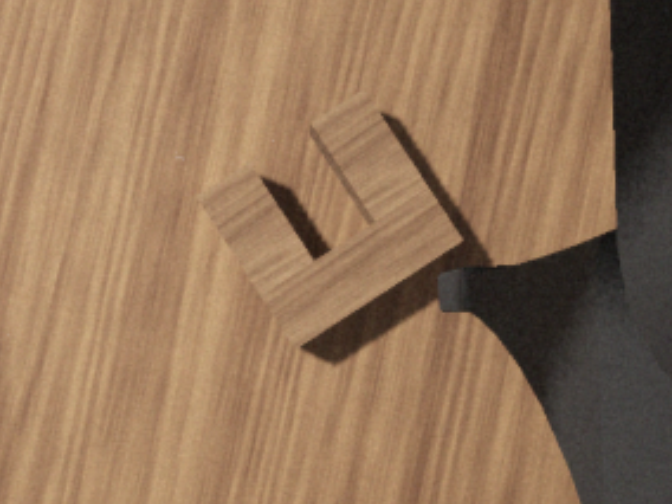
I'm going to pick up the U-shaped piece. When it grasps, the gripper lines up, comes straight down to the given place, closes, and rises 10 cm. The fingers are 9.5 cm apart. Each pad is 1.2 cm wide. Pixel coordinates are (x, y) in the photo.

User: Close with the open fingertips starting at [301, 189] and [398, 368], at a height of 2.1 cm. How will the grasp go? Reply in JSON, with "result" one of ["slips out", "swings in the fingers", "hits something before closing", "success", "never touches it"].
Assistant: {"result": "success"}
